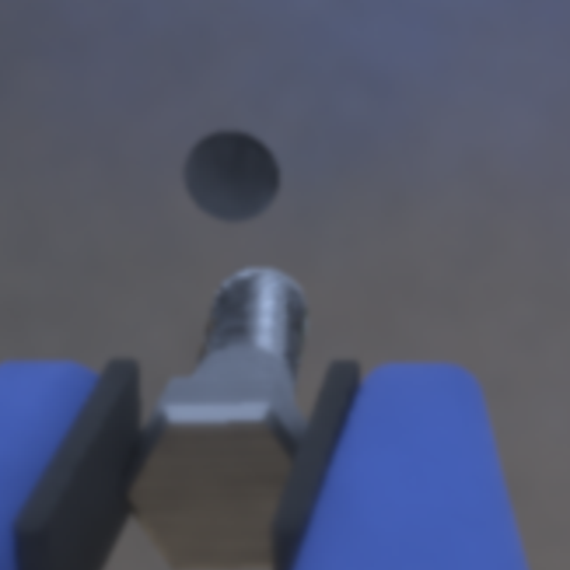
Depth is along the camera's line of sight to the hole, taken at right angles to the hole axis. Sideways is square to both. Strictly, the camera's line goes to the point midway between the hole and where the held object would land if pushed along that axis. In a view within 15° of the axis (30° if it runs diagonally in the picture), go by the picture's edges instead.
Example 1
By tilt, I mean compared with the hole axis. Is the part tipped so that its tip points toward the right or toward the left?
Its tip points toward the left.
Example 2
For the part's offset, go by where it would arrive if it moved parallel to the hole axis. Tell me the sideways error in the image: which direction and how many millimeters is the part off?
Right, 5.3 mm
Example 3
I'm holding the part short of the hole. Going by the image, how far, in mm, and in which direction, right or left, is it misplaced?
5.3 mm, right
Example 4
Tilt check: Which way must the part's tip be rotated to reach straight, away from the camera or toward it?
The tip must be rotated 2° toward the camera.
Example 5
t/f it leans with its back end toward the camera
true
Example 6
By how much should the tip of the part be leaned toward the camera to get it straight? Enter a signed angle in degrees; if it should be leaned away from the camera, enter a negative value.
2°
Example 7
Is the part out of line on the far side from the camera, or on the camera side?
On the far side from the camera, 3.2 mm.
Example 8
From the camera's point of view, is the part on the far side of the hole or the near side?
The far side
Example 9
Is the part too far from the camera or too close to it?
Too far from the camera, by 3.2 mm.
